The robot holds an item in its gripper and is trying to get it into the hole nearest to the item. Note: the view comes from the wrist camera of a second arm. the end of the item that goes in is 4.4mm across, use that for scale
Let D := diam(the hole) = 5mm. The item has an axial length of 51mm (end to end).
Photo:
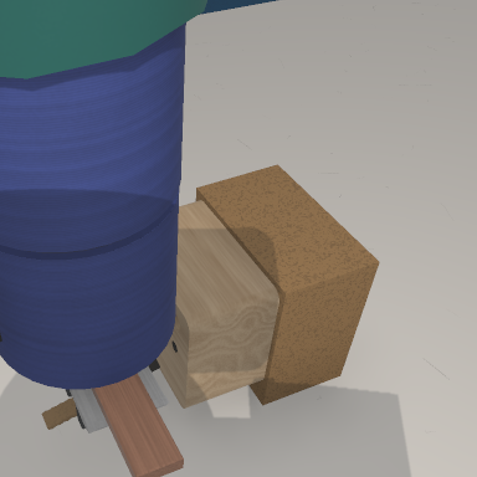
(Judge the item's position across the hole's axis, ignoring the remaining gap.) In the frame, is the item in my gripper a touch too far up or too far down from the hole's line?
down
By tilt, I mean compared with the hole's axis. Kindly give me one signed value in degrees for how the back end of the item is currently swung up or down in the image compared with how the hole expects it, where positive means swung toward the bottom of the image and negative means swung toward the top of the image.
+8°
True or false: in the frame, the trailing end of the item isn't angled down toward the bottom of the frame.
False
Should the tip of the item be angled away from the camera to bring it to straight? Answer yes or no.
yes
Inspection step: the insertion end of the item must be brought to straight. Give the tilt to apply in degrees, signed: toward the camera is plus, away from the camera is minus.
-10°
